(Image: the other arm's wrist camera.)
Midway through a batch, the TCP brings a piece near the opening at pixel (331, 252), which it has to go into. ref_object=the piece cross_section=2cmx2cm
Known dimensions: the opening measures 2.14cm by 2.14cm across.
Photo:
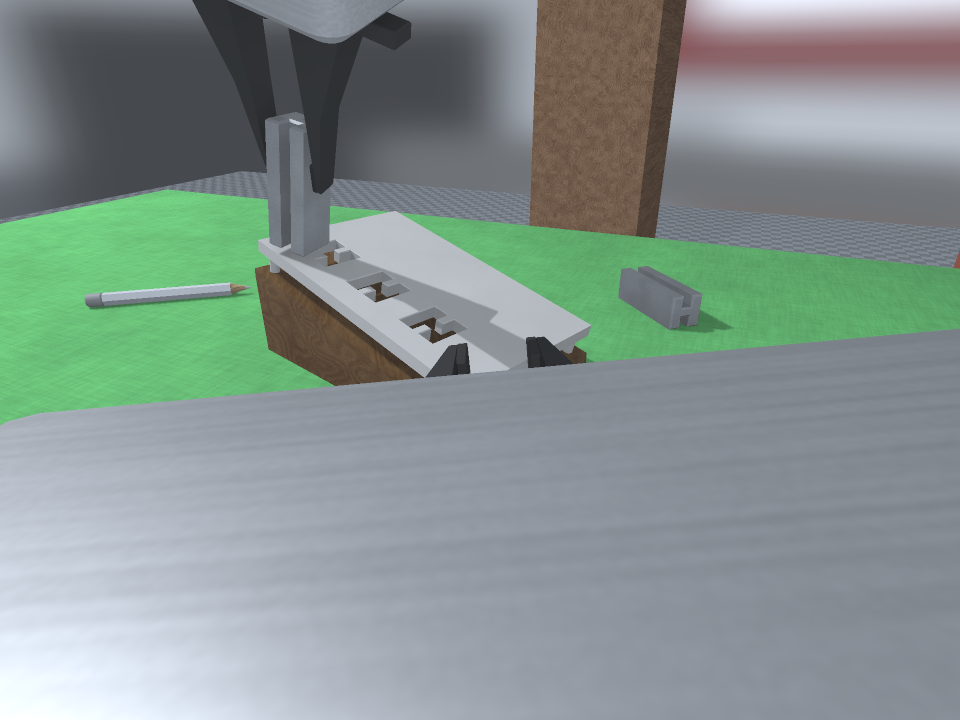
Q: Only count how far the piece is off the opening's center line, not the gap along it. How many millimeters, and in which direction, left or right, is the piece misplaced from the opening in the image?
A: 15.0 mm, left
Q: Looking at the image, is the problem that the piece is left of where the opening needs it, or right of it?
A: It's left of it.
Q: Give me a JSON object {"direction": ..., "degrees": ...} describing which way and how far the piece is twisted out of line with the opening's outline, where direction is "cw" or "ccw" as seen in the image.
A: {"direction": "ccw", "degrees": 19}
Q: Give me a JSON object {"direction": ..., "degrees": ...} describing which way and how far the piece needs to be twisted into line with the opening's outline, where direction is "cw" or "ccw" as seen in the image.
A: {"direction": "cw", "degrees": 19}
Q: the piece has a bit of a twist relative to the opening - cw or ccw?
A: ccw
